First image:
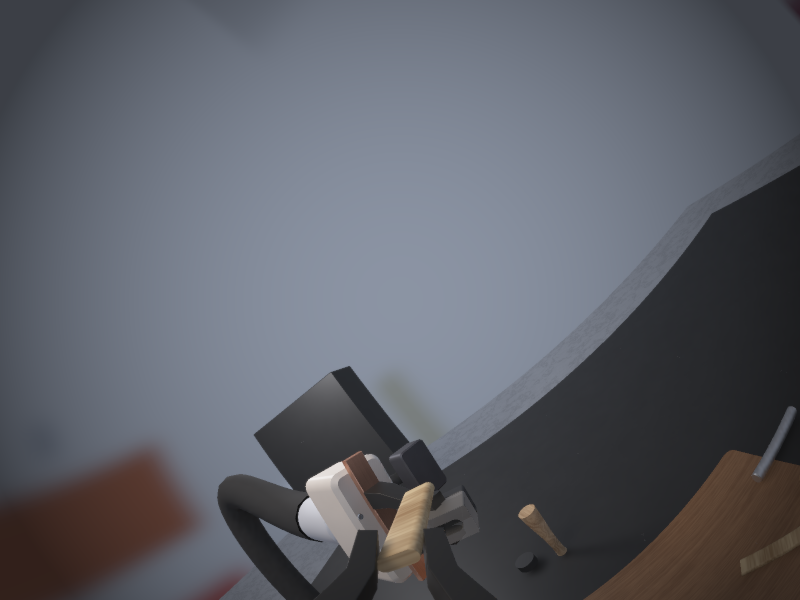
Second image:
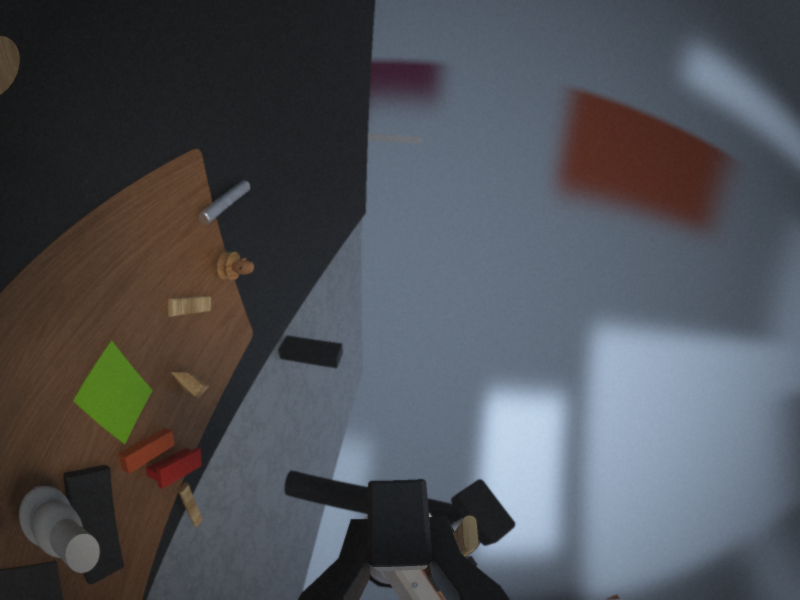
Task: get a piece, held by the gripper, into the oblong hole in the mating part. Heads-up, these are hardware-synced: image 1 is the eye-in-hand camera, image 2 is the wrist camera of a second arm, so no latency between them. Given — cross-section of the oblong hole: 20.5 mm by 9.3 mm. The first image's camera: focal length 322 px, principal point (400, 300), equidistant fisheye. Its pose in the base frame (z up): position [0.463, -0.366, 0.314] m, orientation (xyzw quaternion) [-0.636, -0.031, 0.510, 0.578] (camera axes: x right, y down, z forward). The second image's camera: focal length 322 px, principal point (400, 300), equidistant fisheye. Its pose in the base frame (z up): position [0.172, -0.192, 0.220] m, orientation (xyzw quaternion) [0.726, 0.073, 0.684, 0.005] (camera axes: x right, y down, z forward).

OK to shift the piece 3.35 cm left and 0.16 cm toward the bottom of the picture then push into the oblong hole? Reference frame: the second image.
Not yet. Turn the piece 3° clockwise, as seen from its rear end. Then make that move, and guide it straight in.
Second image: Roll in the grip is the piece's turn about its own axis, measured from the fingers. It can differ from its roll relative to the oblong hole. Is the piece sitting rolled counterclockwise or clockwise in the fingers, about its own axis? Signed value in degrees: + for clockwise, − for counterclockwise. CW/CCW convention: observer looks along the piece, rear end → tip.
-30
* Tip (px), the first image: (419, 492)
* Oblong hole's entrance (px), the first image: (447, 529)
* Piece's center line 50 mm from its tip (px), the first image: (404, 538)
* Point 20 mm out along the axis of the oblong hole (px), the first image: (446, 546)
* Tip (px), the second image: (470, 532)
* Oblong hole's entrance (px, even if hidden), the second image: (399, 536)
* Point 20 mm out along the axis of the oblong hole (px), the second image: (399, 542)
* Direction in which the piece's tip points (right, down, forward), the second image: [0.00, -0.80, -0.60]
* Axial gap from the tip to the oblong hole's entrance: 0.88 cm
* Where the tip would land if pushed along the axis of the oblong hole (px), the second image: (473, 529)
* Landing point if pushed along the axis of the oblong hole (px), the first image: (420, 486)
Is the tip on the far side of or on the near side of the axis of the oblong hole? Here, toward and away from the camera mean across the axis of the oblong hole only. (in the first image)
Near side
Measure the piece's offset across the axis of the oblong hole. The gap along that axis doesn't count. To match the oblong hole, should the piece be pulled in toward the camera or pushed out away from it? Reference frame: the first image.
Pushed out
